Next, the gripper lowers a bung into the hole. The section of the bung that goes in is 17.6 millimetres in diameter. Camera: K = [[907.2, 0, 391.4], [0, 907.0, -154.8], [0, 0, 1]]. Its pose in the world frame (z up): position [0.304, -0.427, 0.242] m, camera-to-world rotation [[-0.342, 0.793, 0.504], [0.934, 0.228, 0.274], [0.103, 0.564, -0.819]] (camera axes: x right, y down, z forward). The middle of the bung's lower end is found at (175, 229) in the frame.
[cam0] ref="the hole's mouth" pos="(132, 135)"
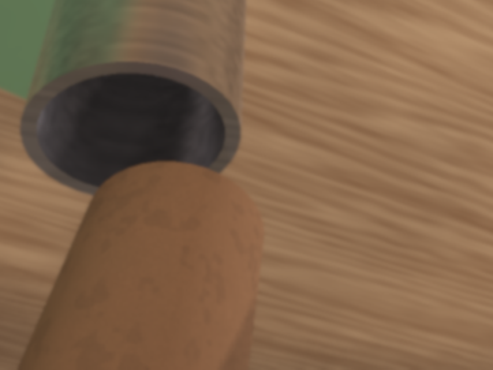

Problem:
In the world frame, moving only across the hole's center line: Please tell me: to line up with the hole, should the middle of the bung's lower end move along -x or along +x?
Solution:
+x

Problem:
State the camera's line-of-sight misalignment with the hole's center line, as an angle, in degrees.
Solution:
52

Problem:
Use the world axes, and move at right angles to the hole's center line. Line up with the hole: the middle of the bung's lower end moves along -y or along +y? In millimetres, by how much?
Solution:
5.0 mm -y

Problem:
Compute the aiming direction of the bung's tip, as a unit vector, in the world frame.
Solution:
[0.13, 0.15, -0.98]

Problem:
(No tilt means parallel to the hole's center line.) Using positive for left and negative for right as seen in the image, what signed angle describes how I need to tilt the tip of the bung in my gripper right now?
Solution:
8°

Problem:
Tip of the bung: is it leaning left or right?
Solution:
Right.

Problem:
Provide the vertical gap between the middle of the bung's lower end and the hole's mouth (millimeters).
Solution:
11.1

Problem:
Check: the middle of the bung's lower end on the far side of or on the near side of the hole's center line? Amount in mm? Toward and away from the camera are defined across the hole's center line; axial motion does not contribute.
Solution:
1.3 mm to the near side

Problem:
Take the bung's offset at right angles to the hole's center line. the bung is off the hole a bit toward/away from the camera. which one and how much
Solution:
toward, 1.3 mm

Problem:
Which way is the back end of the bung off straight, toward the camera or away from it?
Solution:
Toward the camera, by 8°.

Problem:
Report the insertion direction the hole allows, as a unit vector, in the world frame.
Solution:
[0.00, 0.00, -1.00]

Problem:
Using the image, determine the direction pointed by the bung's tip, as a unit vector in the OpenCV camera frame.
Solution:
[0.00, -0.42, 0.91]

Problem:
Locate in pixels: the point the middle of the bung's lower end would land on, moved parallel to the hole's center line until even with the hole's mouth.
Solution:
(185, 130)

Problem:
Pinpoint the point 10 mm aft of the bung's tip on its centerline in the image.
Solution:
(149, 326)
